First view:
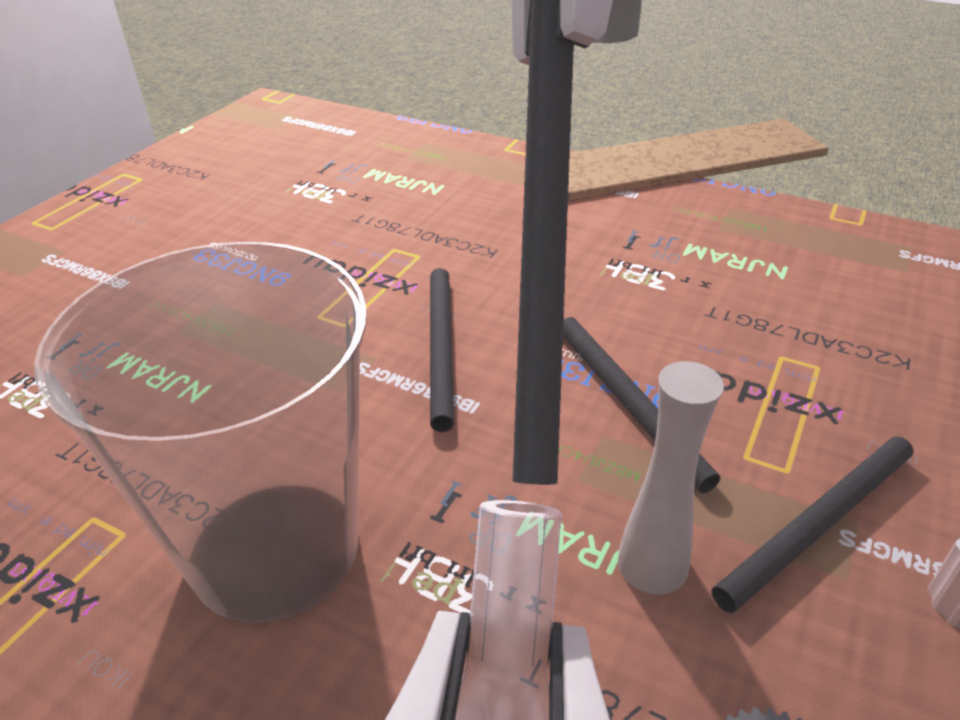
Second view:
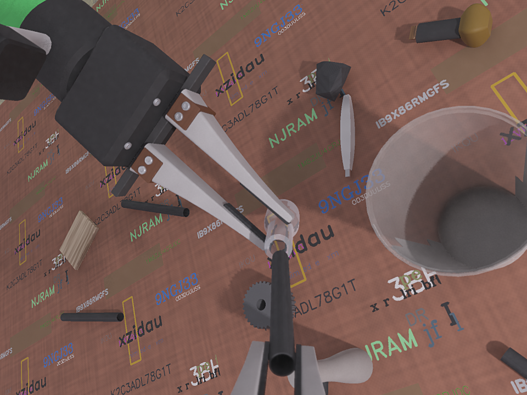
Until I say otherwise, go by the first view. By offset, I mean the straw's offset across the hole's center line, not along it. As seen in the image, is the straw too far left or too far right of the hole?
Too far right
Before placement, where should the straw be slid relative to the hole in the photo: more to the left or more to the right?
It should be slid more to the left.
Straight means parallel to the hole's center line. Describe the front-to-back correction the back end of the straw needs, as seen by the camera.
Leaning toward the camera
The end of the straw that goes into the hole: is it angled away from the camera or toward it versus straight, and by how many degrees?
Toward the camera, 2°
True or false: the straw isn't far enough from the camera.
False
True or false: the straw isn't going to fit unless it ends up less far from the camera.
True
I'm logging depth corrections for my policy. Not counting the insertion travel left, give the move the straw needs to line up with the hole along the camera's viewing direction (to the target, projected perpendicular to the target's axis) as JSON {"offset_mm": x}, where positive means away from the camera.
{"offset_mm": -3.7}
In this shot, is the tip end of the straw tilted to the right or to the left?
It's tilted to the right.
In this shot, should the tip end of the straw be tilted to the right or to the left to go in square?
It should be tilted to the left.
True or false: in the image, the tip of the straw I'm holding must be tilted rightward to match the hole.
False
